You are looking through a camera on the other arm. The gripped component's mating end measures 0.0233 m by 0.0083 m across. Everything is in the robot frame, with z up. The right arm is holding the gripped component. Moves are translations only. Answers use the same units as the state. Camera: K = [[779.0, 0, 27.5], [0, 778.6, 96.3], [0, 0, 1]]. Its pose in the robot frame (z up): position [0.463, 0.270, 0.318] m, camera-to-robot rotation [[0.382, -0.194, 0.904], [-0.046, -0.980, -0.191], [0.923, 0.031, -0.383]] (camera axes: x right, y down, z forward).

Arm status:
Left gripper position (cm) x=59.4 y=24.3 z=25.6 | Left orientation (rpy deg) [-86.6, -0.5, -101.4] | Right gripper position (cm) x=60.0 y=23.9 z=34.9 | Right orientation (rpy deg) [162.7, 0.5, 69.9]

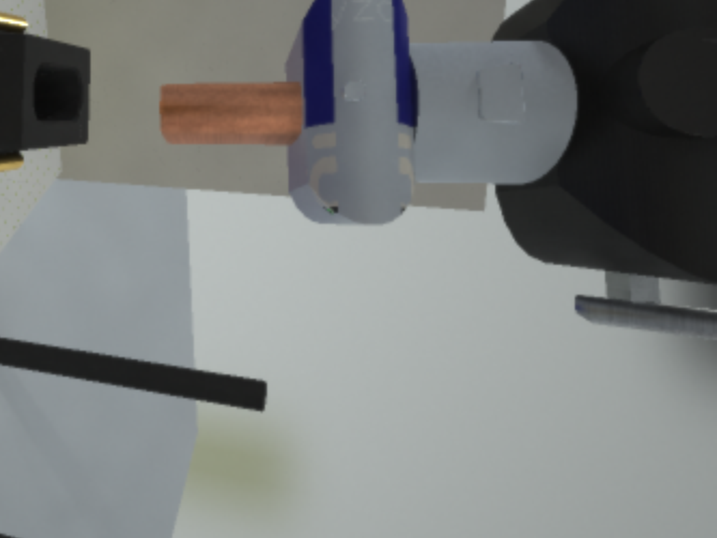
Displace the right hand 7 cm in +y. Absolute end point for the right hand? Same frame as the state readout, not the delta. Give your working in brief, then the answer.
Now at x=60.0 y=23.9 z=34.9
Move by x=0.0 y=7.0 z=0.0
x: 60.0 + 0.0 = 60.0
y: 23.9 + 7.0 = 30.9
z: 34.9 + 0.0 = 34.9
Answer: x=60.0 y=30.9 z=34.9
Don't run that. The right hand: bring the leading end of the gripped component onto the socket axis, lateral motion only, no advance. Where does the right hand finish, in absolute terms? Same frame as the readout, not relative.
x=60.0 y=24.2 z=34.9
